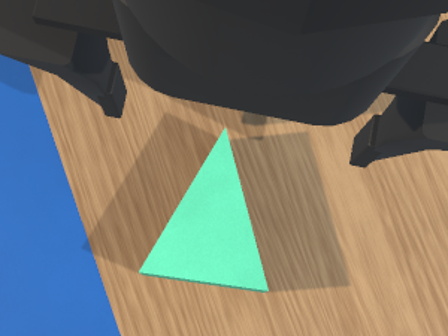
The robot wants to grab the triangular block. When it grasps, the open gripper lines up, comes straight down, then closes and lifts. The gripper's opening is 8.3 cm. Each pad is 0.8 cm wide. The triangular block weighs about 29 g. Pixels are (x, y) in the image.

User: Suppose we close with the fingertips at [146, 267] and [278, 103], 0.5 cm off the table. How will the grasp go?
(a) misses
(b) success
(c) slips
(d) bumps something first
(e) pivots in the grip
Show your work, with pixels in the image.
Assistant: Way in: a finger hits the triangular block at [152, 274].
Answer: d
